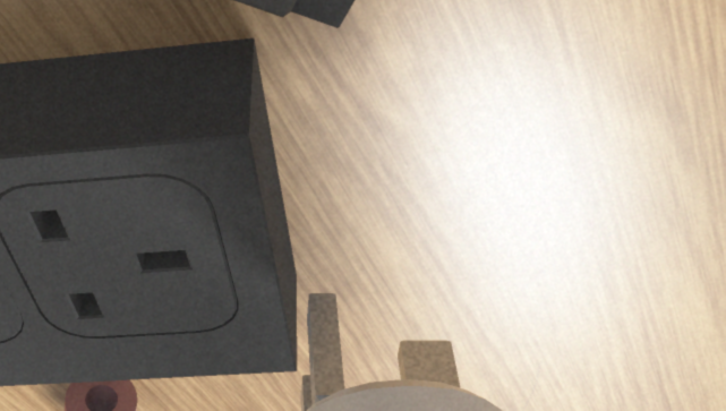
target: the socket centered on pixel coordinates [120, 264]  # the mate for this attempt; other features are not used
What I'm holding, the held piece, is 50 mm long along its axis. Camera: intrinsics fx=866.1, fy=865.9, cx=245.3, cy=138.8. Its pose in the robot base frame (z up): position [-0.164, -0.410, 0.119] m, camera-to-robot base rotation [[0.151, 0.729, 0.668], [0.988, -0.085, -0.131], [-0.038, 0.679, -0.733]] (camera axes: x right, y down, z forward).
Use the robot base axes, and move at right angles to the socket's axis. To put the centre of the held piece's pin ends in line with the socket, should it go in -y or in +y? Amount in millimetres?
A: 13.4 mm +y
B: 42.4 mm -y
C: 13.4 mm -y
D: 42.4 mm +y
B
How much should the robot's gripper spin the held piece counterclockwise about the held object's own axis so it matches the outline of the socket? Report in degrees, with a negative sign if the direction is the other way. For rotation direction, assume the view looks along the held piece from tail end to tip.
9
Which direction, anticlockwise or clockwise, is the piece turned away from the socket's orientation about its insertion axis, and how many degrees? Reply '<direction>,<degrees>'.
clockwise,9
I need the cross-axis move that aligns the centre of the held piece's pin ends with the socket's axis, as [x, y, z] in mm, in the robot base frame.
[-6.9, -42.4, 0.0]
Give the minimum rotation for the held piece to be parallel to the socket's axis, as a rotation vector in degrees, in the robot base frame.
[2, 0, 0]
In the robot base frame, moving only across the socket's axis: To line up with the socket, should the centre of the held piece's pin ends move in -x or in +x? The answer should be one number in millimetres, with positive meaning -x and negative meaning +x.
6.9
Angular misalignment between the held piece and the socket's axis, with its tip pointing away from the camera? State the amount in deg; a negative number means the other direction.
0
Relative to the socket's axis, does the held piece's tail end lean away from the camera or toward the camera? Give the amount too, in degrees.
0 degrees
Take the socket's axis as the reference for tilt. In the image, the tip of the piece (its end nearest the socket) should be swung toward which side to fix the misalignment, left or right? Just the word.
right
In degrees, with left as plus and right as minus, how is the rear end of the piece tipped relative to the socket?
-2°
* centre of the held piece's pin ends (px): (376, 345)
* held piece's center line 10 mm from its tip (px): (383, 402)
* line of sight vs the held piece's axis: 57 degrees
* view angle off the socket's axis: 52 degrees
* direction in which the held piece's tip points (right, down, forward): [0.00, -0.68, 0.74]
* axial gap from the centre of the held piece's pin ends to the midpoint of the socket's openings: 14.5 mm
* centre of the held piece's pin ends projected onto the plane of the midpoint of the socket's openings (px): (370, 273)
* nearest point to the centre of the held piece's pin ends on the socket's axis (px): (107, 335)
